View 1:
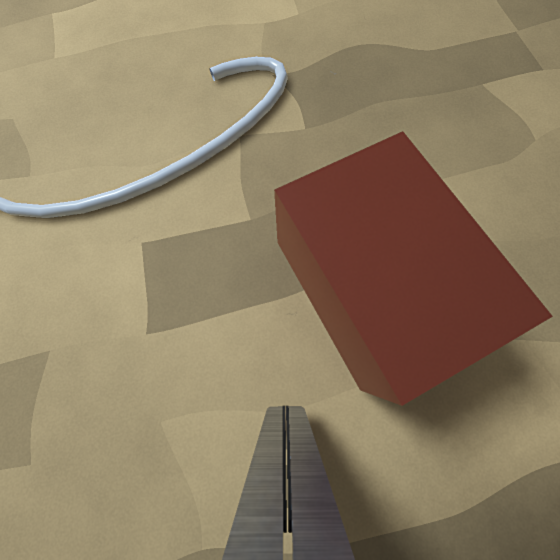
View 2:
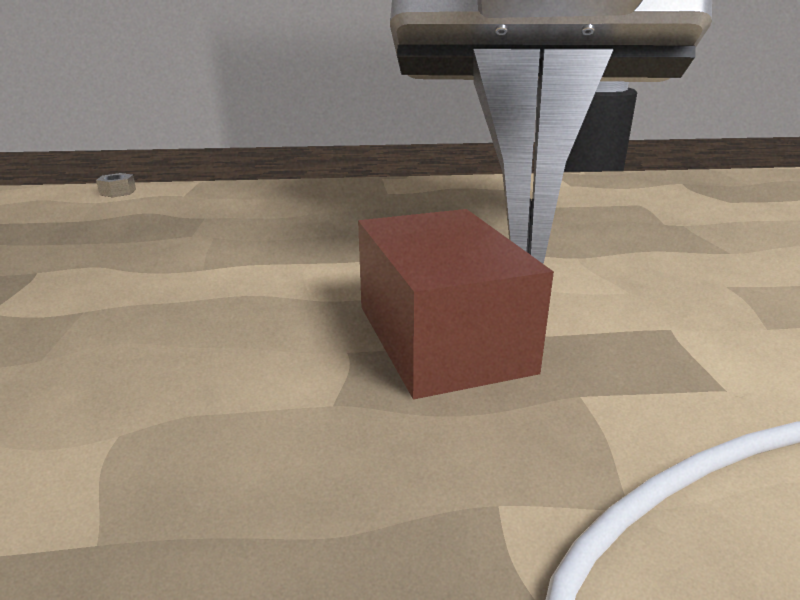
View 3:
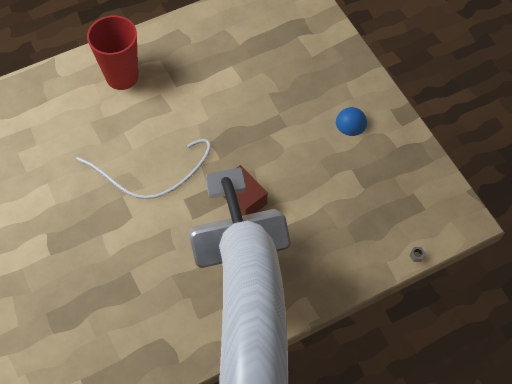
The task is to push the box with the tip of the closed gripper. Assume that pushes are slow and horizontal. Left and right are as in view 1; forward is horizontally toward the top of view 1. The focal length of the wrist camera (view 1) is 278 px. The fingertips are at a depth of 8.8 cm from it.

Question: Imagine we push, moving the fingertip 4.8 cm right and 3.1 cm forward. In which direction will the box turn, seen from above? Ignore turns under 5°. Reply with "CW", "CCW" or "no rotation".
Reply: CCW

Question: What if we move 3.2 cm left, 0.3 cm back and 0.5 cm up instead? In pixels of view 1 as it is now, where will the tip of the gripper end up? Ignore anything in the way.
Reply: (177, 425)
